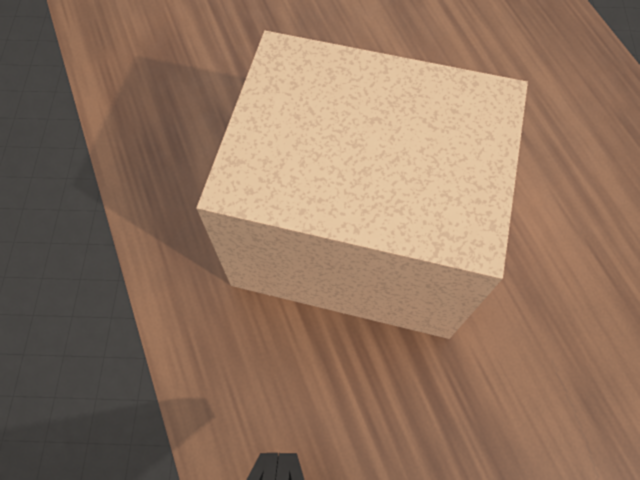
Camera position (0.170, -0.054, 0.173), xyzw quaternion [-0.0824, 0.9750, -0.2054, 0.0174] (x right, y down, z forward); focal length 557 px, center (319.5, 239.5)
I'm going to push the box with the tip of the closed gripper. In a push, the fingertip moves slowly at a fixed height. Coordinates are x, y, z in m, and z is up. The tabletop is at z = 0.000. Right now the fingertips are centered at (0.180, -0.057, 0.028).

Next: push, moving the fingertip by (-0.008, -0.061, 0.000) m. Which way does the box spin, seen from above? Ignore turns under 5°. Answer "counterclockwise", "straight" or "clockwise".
straight

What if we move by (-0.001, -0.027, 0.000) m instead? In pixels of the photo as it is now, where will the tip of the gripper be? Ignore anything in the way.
(301, 350)

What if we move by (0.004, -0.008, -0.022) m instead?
(275, 433)

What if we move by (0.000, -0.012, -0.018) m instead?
(291, 418)
